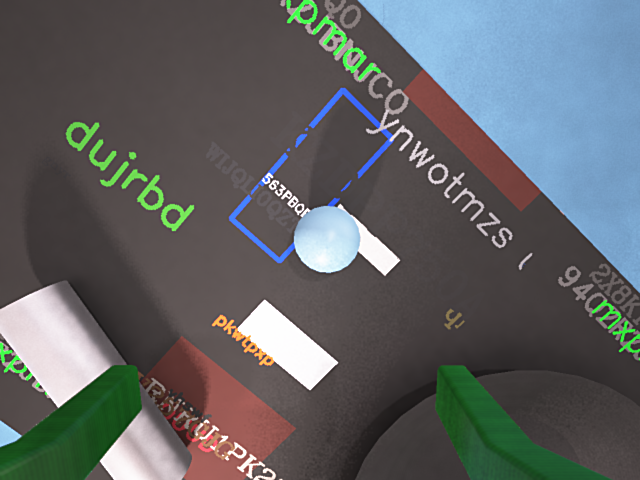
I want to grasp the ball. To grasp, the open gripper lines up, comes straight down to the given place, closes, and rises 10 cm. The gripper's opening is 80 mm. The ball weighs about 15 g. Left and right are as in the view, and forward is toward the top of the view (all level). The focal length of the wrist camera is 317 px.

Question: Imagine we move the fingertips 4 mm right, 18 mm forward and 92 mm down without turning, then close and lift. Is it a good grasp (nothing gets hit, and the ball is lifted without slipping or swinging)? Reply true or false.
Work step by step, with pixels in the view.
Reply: Open fingertips: (240, 251) and (387, 251)
Their height above the table: 20 mm
Way in: clear.
The fingers overlap it by 16 mm from their tips.
Width at the pads: 35 mm
Once gripped, the pads press on it about 10° from head-on.
Weight: about 15 g
Center of mass: (327, 239), 6 mm horizontally from the middle of where it's gripped
The pads can hold that.
Answer: true
